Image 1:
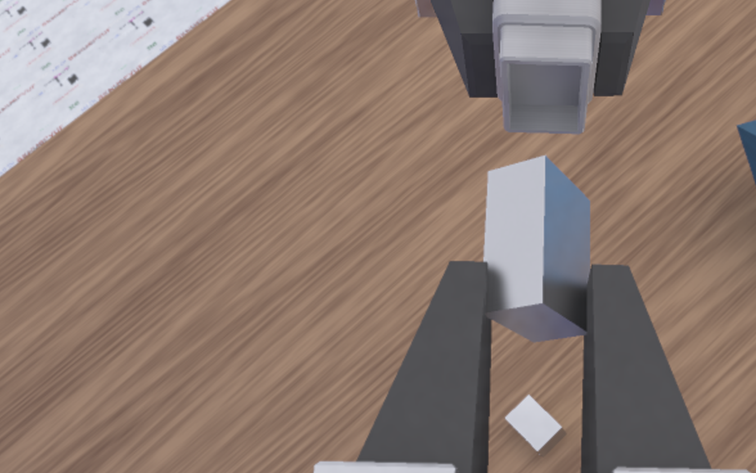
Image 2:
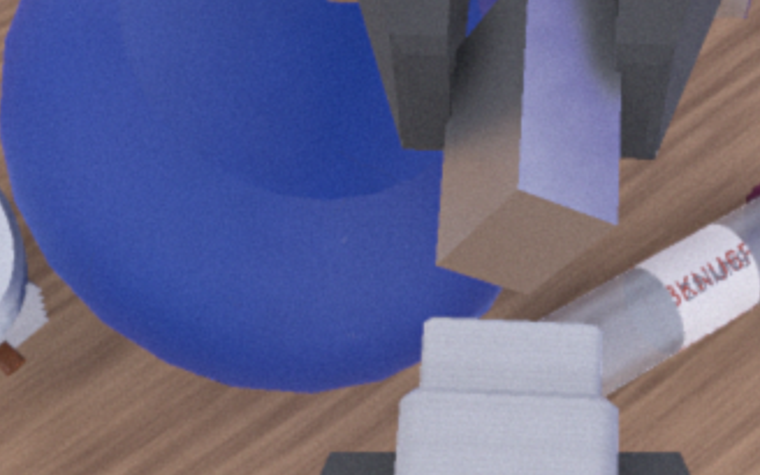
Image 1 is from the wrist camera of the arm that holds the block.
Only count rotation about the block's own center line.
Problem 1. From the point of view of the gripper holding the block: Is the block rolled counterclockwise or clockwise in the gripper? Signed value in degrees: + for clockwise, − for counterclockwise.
-30
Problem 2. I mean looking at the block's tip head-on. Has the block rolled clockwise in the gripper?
Yes
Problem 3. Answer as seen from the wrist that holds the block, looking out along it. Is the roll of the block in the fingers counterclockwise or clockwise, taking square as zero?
Counterclockwise
